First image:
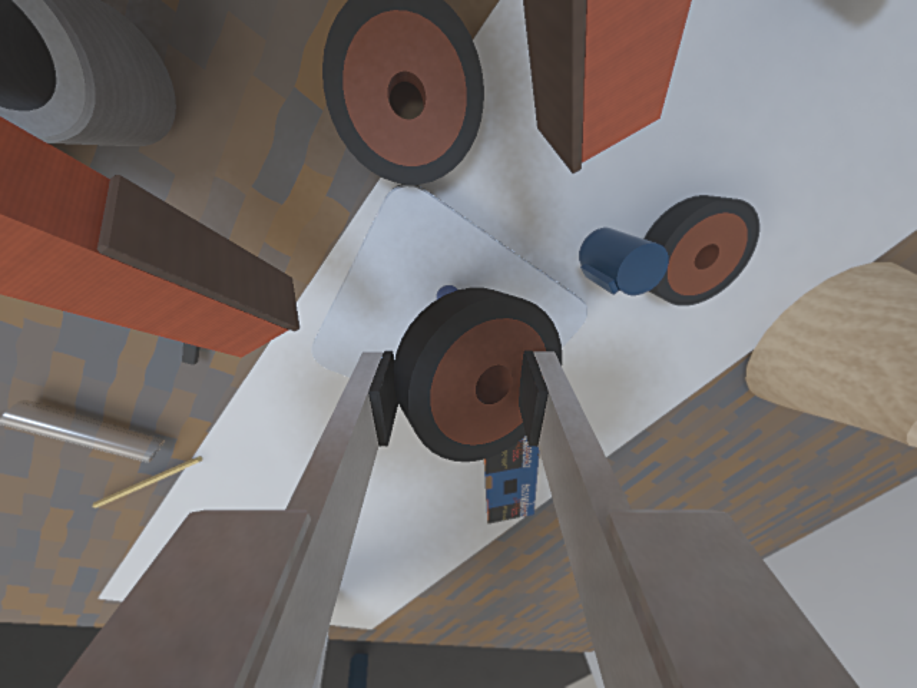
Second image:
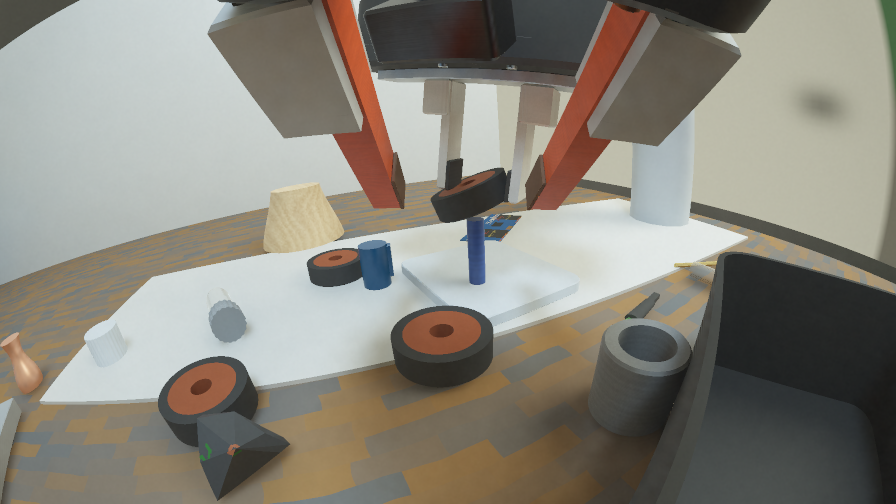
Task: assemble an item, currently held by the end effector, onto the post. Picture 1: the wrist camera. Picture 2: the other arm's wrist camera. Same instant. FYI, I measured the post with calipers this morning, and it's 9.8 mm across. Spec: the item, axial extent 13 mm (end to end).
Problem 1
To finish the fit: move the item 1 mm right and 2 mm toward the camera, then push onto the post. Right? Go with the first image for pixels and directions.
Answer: Not yet. Tilt the item's rear end 20 degrees left and 5 degrees away from the camera, pivoting on its leading end. Then make that move, and slide it straight on.
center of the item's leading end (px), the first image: (468,364)
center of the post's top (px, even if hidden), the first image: (464,345)
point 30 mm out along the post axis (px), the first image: (488,416)
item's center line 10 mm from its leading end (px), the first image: (487,379)
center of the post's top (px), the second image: (475,219)
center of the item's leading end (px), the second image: (476,205)
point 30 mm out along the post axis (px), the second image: (472,165)
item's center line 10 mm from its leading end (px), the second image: (469,188)
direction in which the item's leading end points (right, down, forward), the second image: [0.41, 0.86, 0.31]
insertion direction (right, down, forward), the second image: [0.06, 0.94, 0.34]
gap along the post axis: 7 mm
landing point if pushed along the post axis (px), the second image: (476,218)
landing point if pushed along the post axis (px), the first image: (464,350)
